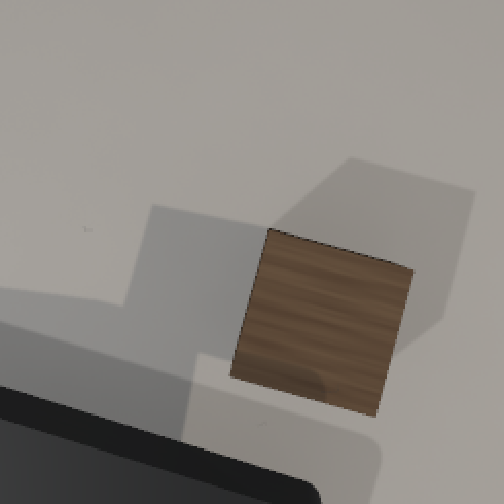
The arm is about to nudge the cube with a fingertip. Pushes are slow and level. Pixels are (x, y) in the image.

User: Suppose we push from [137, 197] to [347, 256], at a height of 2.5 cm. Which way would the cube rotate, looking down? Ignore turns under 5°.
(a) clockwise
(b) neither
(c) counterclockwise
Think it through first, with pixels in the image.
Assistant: In the image, it goes mostly right.
The center of mass is at [317, 313]. Projected to the push's height, it's at [320, 319].
The push's line passes above the center of mass.
Pushing right, above the center of mass, turns it clockwise.
Answer: a
